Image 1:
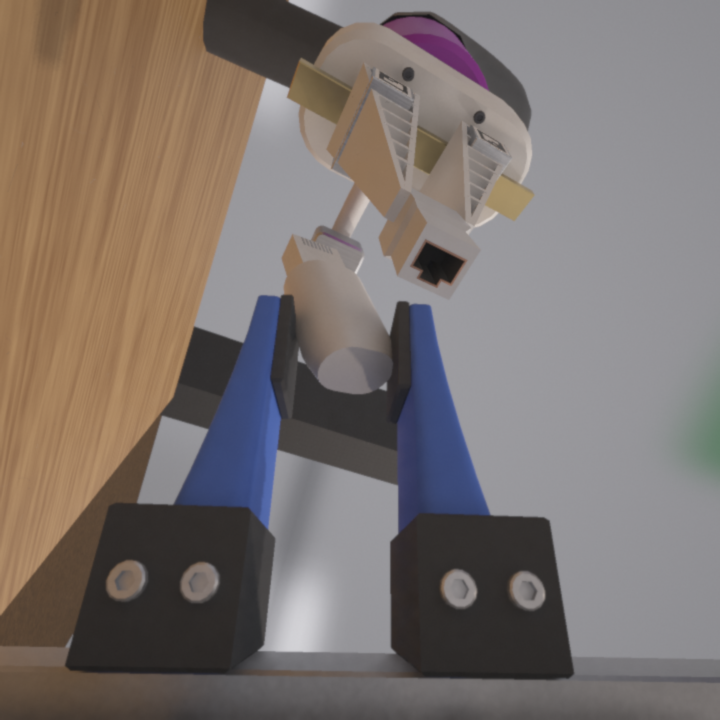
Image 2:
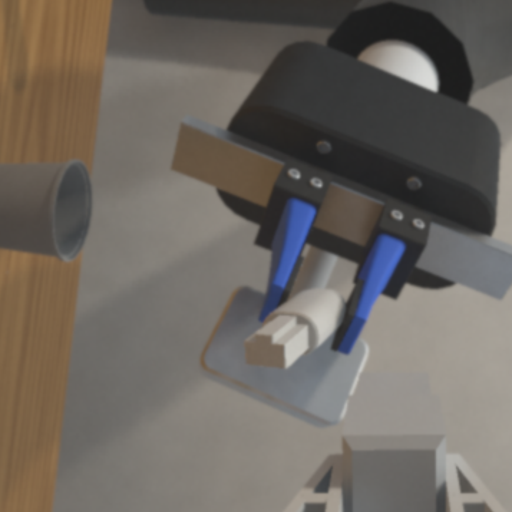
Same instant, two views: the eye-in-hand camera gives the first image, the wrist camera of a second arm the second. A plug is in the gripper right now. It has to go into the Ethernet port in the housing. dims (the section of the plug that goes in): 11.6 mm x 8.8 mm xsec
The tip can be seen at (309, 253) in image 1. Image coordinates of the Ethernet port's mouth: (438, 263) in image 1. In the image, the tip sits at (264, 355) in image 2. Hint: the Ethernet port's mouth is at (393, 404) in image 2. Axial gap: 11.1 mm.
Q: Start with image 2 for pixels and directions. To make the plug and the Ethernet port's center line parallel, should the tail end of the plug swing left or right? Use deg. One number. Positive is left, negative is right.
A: 15
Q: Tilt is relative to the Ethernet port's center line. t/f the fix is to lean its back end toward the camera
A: false
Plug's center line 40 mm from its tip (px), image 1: (354, 366)
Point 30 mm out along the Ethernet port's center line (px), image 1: (466, 312)
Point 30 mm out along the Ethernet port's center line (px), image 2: (393, 361)
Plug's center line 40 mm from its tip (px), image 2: (323, 305)
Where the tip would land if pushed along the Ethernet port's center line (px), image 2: (256, 370)
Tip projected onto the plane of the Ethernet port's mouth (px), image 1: (311, 238)
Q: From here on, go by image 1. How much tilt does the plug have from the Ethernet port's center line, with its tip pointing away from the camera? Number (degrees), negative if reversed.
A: -14
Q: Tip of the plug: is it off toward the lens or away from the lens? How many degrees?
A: Toward the lens, 14°
